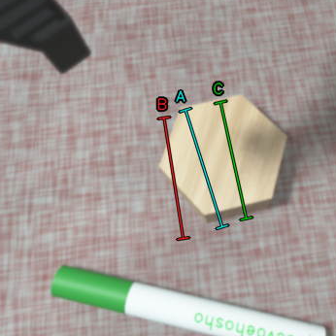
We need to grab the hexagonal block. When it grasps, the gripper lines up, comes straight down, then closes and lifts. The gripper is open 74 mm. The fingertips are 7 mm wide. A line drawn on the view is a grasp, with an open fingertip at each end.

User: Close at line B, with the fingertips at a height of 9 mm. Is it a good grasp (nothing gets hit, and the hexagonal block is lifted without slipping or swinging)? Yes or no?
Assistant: No
